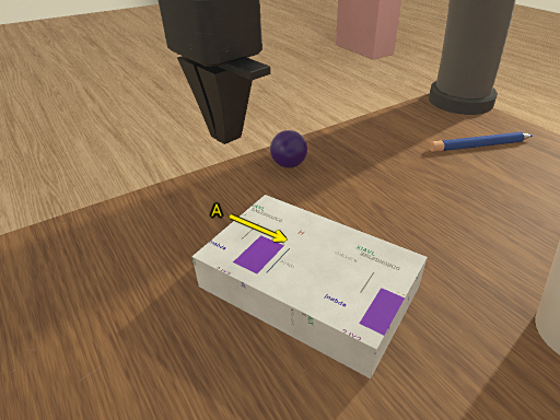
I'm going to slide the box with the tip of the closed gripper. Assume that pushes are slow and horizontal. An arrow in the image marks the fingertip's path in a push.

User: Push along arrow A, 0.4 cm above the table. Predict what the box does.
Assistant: It slides, and turns clockwise by about 15° (seen from above).

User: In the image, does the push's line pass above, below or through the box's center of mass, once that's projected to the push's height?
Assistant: Above it

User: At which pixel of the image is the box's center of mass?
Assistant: [309, 272]

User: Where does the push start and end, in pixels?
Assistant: From [231, 216] to [284, 239]
